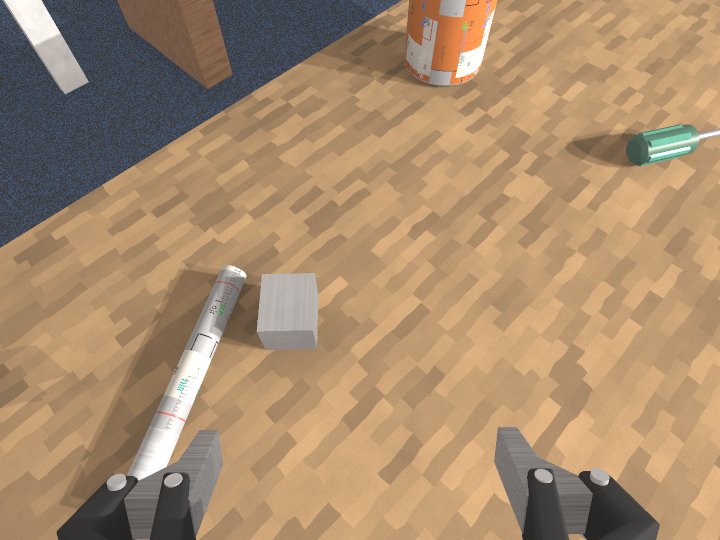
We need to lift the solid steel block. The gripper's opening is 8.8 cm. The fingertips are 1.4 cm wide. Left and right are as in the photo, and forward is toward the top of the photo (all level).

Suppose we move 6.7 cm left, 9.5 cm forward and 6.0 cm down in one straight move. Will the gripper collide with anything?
No.
